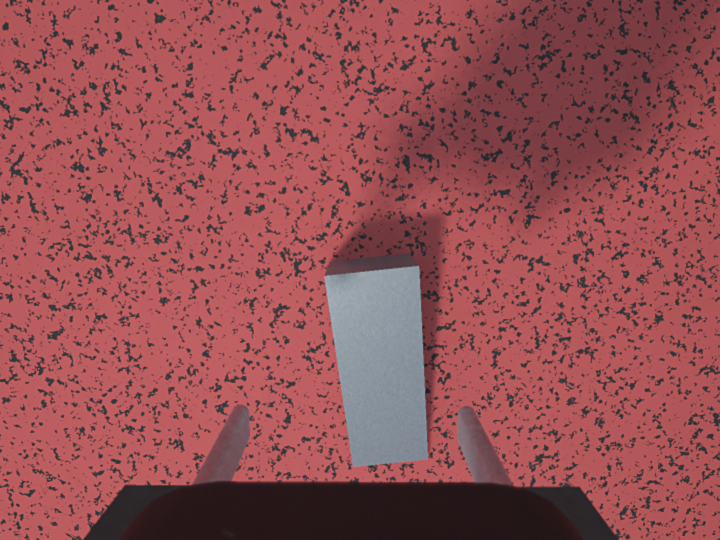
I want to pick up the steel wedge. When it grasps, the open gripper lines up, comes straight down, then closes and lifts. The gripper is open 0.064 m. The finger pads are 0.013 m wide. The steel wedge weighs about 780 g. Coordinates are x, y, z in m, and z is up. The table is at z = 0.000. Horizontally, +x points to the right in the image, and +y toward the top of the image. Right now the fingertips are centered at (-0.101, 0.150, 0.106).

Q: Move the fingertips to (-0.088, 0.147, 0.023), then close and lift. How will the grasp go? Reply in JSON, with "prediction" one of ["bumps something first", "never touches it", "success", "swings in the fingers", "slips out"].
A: {"prediction": "success"}

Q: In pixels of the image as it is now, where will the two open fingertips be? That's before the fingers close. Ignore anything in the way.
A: (315, 344) and (449, 345)

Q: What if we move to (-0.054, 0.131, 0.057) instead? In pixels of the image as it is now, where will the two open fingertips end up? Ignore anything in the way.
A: (391, 408) and (545, 409)

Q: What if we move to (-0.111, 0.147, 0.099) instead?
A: (224, 421) and (422, 422)

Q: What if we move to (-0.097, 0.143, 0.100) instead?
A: (267, 432) and (464, 433)

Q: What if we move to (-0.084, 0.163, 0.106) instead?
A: (305, 382) and (514, 383)

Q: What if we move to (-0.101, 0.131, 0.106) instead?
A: (250, 478) and (453, 479)

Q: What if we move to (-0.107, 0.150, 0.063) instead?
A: (258, 370) and (420, 371)

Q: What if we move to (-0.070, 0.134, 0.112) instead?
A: (351, 479) and (561, 480)
